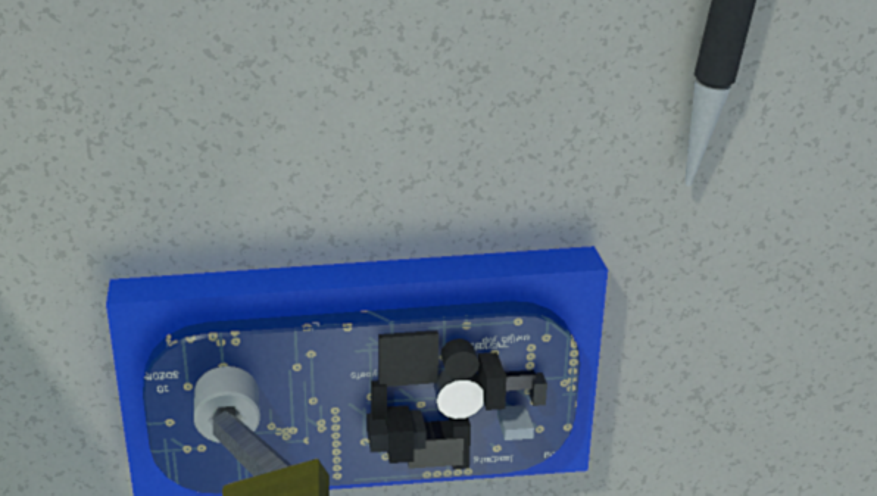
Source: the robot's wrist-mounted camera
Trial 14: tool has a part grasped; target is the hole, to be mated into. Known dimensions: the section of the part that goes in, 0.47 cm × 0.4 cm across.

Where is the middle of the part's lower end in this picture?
[224, 425]
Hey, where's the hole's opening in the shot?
[227, 419]
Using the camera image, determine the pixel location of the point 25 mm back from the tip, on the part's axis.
[264, 462]
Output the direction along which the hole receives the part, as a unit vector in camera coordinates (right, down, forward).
[-0.05, -0.44, 0.90]
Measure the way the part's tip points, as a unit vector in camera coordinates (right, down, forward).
[-0.26, 0.06, 0.96]
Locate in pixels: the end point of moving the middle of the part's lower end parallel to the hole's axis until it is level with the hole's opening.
[224, 416]
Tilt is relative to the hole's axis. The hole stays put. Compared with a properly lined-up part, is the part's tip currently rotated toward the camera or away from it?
The tip is rotated 29° away from the camera.
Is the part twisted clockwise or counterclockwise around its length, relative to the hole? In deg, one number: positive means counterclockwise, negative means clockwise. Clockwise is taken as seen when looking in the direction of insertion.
23
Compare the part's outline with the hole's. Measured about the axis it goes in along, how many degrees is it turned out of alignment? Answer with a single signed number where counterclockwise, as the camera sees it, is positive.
+23 degrees
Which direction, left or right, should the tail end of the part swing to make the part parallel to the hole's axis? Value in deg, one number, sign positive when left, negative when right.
12
